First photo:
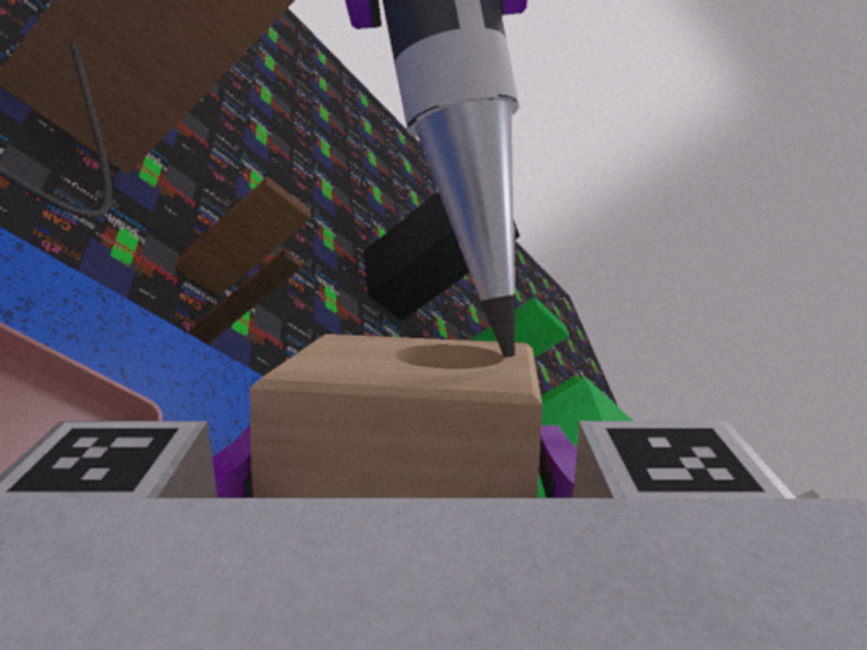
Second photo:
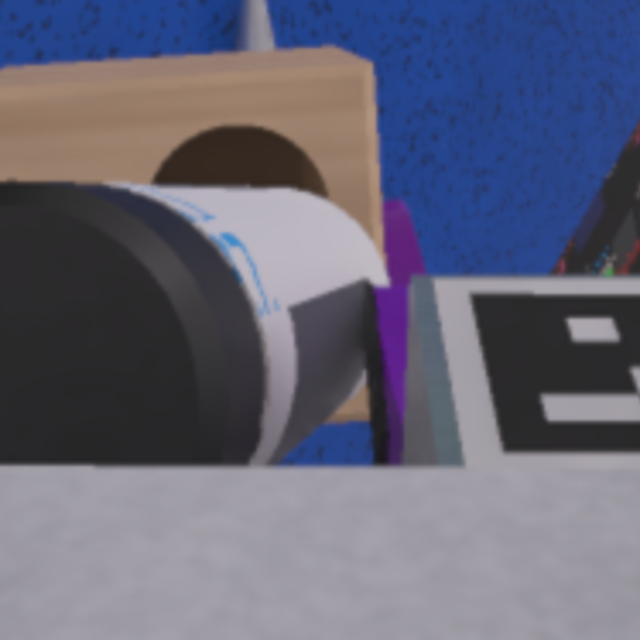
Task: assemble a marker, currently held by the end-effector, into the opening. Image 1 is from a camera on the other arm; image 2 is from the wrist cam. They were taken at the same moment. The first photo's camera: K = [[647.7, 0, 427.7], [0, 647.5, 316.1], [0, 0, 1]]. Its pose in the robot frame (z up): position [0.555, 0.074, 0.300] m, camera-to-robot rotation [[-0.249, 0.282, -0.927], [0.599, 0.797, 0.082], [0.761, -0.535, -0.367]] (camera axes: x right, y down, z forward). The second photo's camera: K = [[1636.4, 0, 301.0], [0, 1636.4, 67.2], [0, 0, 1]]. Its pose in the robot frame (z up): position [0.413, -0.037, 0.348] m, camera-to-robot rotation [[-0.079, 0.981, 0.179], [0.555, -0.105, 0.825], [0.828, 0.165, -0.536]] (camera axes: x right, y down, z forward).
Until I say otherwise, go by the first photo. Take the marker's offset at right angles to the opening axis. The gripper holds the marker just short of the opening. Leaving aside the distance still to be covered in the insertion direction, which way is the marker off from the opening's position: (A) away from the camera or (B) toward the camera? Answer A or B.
B
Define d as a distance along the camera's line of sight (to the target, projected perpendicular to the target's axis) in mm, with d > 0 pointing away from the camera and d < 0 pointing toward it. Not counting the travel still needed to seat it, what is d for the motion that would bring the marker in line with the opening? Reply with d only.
7.1
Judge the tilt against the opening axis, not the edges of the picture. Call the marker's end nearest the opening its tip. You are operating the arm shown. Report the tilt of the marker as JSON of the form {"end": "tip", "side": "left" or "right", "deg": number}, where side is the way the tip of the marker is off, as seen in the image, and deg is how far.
{"end": "tip", "side": "right", "deg": 13}
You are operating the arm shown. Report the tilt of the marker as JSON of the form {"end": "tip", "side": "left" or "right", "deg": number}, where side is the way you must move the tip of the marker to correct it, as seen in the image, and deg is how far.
{"end": "tip", "side": "left", "deg": 13}
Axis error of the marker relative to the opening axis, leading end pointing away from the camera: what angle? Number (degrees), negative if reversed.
-9
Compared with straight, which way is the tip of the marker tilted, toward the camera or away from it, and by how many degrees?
Toward the camera, 9°
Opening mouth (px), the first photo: (448, 355)
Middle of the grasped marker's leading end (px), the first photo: (509, 356)
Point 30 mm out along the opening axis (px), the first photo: (454, 170)
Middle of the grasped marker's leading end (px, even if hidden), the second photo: (344, 281)
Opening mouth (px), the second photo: (237, 217)
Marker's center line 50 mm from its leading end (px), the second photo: (239, 318)
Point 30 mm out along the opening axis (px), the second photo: (251, 271)
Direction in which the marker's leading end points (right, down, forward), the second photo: [0.17, 0.08, 0.98]
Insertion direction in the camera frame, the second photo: [-0.07, -0.05, 1.00]
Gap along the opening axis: 1.8 mm
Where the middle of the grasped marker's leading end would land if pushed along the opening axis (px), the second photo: (342, 277)
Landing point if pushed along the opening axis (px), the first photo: (508, 368)
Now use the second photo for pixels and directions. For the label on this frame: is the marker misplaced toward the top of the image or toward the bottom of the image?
Bottom
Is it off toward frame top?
No
